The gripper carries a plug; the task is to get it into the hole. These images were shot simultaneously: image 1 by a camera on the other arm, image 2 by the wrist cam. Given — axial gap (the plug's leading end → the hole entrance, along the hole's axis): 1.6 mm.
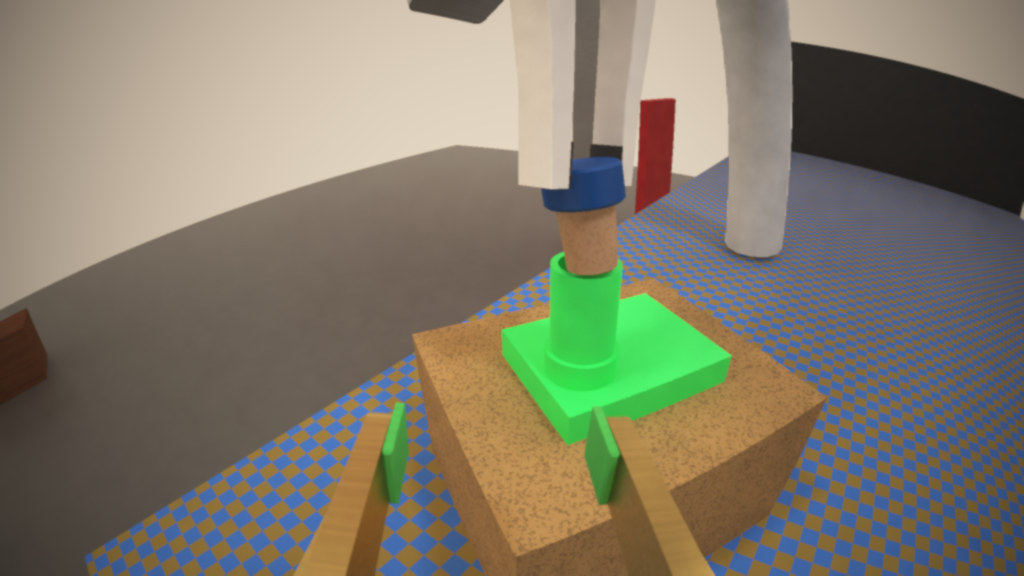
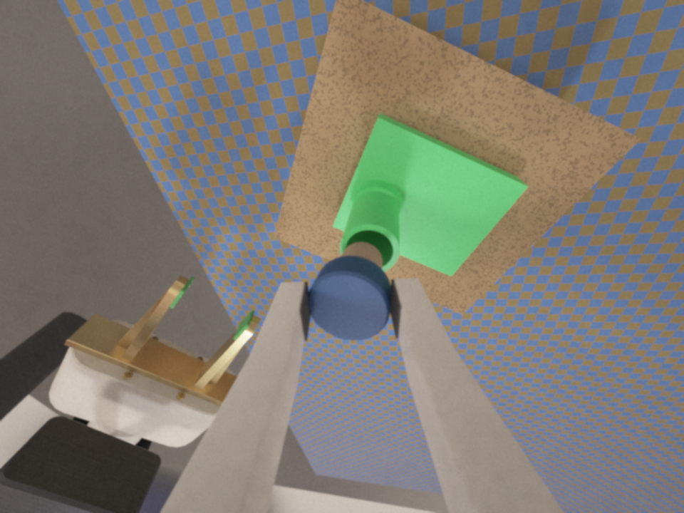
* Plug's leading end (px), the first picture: (592, 265)
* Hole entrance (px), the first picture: (586, 263)
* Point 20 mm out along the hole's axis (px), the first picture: (588, 210)
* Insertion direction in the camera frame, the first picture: [0.03, 0.89, 0.45]
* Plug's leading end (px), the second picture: (361, 260)
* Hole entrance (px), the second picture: (369, 250)
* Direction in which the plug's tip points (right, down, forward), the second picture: [0.20, -0.43, 0.88]
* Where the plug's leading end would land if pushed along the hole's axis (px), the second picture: (362, 258)
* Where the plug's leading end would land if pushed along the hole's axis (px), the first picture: (592, 269)

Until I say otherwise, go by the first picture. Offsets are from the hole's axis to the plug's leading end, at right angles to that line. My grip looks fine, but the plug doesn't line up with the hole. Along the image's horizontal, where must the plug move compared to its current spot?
To the left of it.

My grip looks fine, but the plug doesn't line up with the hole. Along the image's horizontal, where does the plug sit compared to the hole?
To the right of it.

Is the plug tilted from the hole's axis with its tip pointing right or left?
Right

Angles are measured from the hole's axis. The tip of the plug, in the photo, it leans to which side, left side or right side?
right

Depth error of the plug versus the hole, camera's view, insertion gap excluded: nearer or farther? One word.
nearer

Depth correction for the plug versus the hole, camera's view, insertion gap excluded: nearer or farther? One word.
farther

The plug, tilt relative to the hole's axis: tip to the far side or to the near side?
Near side

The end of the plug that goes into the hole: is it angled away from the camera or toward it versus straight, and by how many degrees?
Toward the camera, 4°

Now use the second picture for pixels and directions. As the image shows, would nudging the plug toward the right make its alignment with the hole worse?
No

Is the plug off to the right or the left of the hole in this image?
The left
